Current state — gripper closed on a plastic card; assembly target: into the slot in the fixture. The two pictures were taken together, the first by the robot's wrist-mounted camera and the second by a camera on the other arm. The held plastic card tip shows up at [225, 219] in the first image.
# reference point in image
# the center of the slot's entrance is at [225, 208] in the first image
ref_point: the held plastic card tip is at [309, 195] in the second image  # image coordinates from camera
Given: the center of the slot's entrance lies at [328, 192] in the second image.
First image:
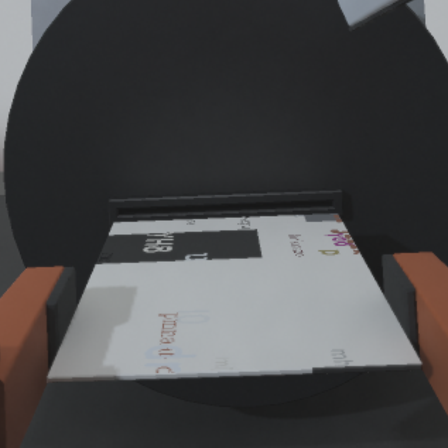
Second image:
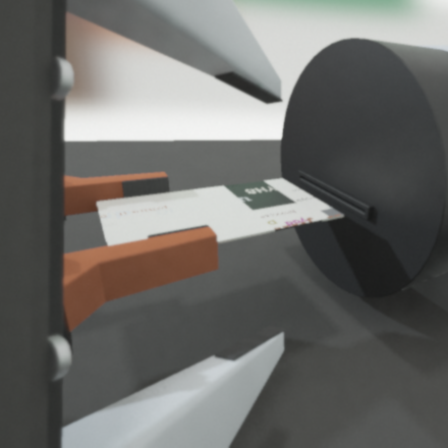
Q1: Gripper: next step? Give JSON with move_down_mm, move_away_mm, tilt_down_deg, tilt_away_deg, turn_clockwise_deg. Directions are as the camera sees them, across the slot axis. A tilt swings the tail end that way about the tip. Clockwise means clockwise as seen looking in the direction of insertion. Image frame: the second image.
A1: {"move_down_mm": 0.1, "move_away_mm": -0.1, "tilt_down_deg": 0, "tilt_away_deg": 0, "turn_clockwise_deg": 0}
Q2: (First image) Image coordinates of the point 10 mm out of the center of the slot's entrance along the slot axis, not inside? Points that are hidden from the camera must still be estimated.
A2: [225, 218]
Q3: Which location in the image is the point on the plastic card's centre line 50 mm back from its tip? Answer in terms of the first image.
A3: [229, 289]
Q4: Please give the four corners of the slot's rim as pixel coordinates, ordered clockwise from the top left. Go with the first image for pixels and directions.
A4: [122, 210], [329, 201], [329, 207], [122, 215]
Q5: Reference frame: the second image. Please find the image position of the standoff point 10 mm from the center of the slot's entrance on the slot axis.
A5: [311, 195]
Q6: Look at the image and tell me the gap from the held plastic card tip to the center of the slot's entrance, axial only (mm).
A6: 11.1 mm
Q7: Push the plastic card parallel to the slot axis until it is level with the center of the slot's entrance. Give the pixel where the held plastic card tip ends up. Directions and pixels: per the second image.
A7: [328, 192]
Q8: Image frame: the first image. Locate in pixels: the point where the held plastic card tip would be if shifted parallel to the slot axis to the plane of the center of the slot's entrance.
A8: [224, 208]
